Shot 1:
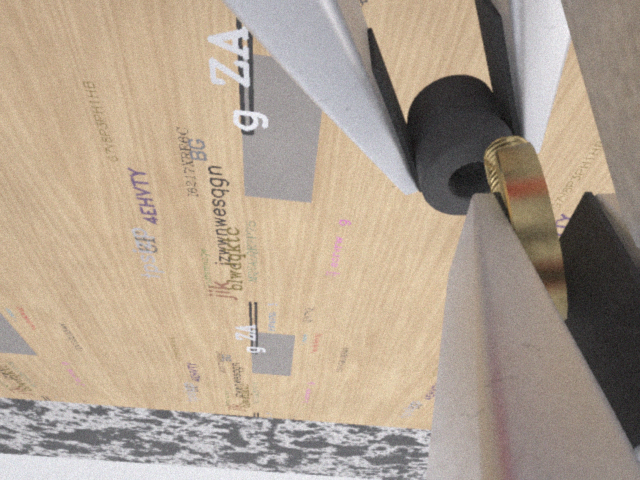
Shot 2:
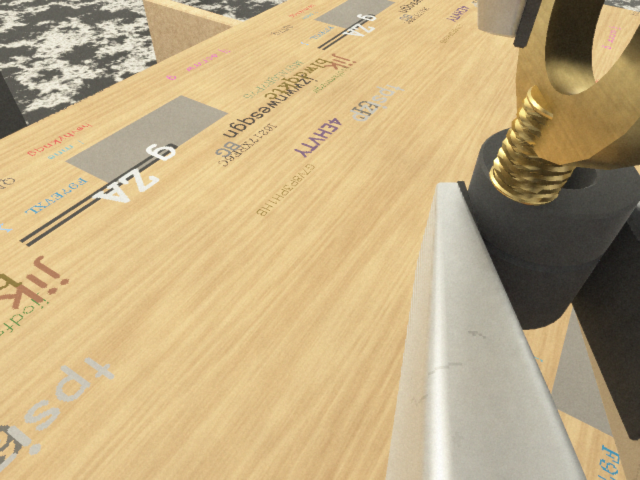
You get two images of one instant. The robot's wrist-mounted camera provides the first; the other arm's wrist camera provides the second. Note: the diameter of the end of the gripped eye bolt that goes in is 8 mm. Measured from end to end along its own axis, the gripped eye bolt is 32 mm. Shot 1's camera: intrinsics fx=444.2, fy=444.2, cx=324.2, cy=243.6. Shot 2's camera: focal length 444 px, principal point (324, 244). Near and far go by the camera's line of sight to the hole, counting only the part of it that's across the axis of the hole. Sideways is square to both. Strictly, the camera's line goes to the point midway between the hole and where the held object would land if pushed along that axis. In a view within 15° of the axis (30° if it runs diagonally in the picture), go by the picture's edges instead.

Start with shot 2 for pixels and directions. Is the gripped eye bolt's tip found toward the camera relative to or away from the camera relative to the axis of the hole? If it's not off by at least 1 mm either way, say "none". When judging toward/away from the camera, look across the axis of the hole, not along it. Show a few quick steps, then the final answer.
Shot 2: leading end at (522, 183), hole at (558, 164)
Shot 1: leading end at (506, 153), hole at (472, 181)
Let g be the gap along the axis, d the offset away from shot 2's camera, and s the offset to the right in shot 2
s ≈ -2.9 mm
In shot 2 it looks -3.2 mm out along the axis: 0.85 g + 0.52 d + 0.01 s = -3.2
In shot 1 it looks 6.9 mm across the axis (right is positive): -0.55 d - 0.83 s = 6.9
Solving: g = 1.3 mm, d = -8.2 mm
Final answer: toward
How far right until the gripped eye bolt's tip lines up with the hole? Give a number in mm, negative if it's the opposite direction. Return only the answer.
+2.9
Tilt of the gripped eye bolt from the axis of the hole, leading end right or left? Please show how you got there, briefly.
Leading end at (522, 183)
10 mm back along its center line: (565, 105)
If it were straight, that would be at (554, 103)
The difference has a component of 11.1 px right
At about 10.95 px/mm, that's 11.1 / 10.95 = 1.0 mm
Its rear end leans asin(1.0 / 10) = 6° that way, so its leading end points left
Final answer: left
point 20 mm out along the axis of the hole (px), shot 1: (499, 263)
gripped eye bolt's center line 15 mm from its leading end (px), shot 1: (522, 214)
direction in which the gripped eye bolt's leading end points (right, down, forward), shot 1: [0.10, -0.76, 0.64]
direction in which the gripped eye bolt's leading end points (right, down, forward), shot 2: [-0.10, 0.66, 0.74]
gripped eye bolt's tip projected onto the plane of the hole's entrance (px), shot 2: (518, 192)
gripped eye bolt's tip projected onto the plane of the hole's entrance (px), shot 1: (504, 148)
